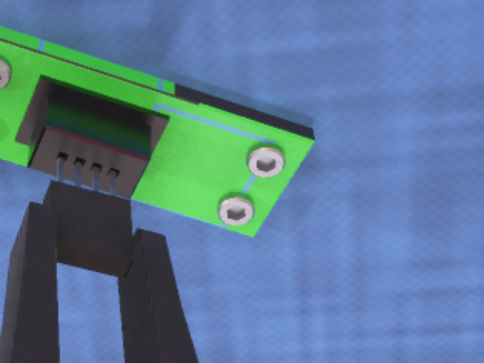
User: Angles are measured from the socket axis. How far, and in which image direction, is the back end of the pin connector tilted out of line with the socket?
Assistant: 3° to the right
